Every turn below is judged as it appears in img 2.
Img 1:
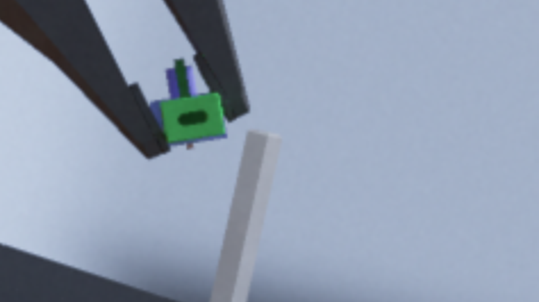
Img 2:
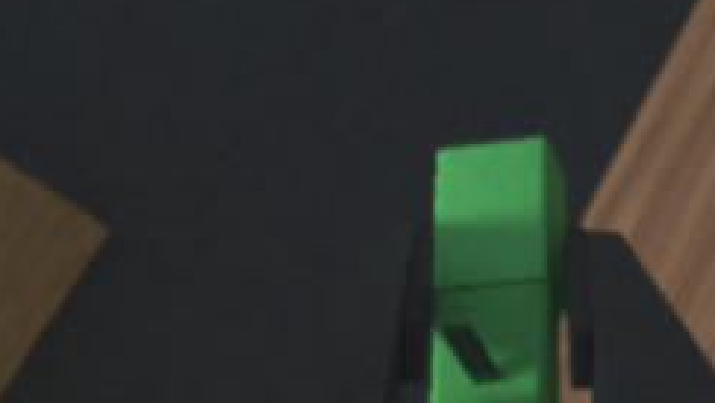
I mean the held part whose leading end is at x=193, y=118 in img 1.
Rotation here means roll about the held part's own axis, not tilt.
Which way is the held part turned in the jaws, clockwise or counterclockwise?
counterclockwise
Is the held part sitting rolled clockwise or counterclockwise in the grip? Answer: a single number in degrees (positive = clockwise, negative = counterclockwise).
-16
